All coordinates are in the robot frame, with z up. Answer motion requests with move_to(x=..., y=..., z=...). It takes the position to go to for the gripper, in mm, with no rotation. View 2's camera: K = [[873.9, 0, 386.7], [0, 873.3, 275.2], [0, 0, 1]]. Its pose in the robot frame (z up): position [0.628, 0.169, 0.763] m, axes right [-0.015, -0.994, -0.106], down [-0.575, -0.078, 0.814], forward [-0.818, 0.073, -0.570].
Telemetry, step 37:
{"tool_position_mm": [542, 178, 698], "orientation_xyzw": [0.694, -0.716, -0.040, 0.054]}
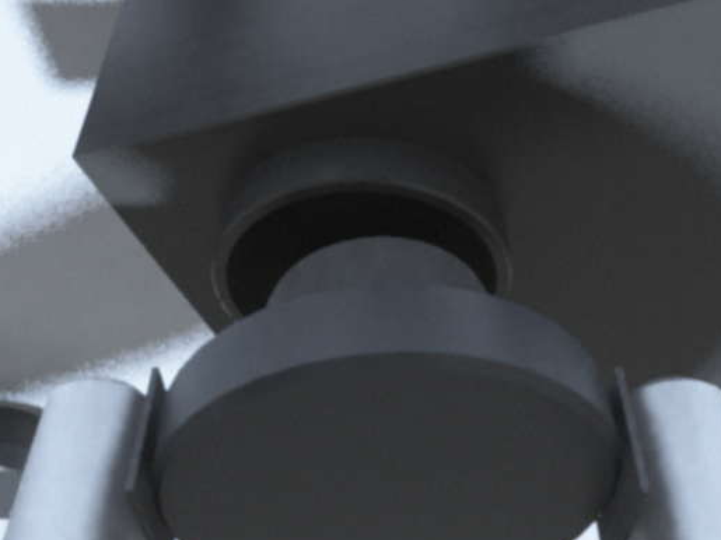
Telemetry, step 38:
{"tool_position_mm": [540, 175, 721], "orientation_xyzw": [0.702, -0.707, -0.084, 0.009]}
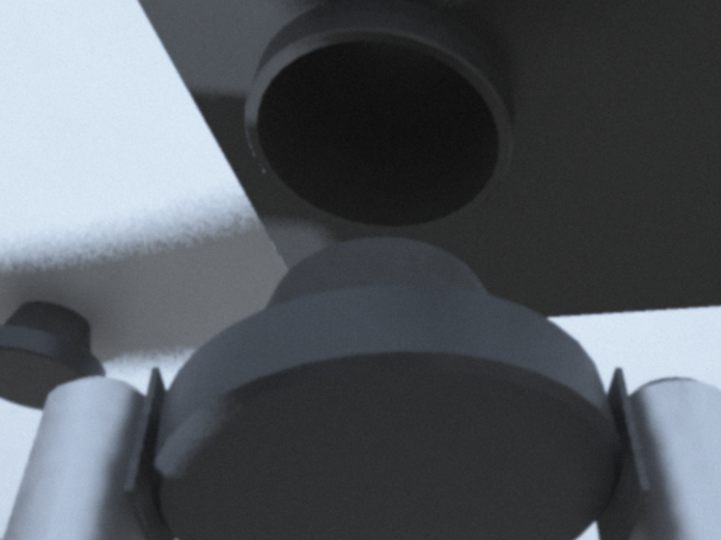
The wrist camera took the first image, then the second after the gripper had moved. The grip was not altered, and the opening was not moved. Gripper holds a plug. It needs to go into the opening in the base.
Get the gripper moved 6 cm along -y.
move_to(x=540, y=115, z=721)

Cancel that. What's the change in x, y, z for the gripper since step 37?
[-2, -3, 23]
